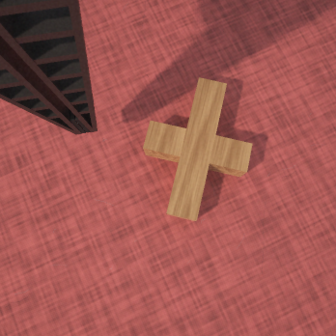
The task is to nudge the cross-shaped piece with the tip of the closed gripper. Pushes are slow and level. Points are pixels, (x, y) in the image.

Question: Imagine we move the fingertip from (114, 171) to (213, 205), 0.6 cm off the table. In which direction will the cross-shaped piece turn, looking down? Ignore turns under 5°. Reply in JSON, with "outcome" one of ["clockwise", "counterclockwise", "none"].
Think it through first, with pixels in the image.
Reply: In the image, it goes mostly right.
The center of mass is at (196, 149).
The push's line passes below the center of mass.
Pushing right, below the center of mass, turns it counterclockwise.
Answer: {"outcome": "counterclockwise"}
